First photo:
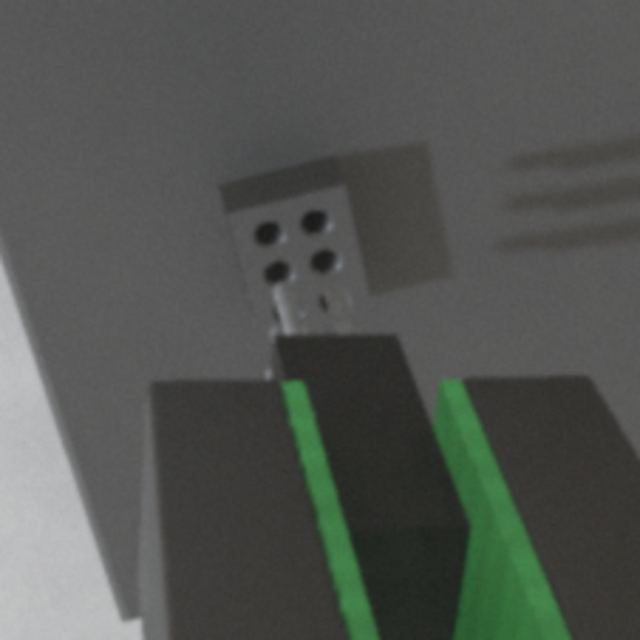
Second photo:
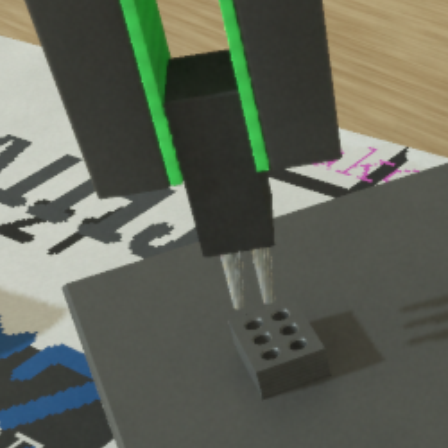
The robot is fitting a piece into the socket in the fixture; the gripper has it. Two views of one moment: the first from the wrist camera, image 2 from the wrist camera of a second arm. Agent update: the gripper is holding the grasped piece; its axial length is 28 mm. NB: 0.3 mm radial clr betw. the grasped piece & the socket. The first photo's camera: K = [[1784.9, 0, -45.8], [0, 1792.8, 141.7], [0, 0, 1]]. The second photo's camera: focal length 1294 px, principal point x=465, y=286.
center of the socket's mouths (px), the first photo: x=302, y=268
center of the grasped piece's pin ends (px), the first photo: x=304, y=331
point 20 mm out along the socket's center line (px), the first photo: x=355, y=433
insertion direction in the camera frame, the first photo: [0.00, -0.47, 0.88]
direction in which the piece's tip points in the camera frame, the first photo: [0.00, -0.47, 0.88]
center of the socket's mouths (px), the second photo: x=275, y=333
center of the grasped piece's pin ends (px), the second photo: x=254, y=286
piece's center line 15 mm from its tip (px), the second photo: x=227, y=178
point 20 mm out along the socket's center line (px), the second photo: x=242, y=194
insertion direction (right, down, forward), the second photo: [0.10, 0.81, 0.57]
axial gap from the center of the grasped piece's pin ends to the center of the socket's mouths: 8 mm
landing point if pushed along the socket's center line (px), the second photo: x=266, y=337
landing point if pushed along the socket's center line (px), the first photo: x=286, y=273
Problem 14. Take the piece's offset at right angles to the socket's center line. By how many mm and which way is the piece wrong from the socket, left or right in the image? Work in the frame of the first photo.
1 mm left
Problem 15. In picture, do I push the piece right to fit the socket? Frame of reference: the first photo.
Yes
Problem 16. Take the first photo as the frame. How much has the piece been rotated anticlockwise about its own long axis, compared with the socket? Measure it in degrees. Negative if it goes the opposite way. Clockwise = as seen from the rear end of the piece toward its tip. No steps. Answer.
-15.8
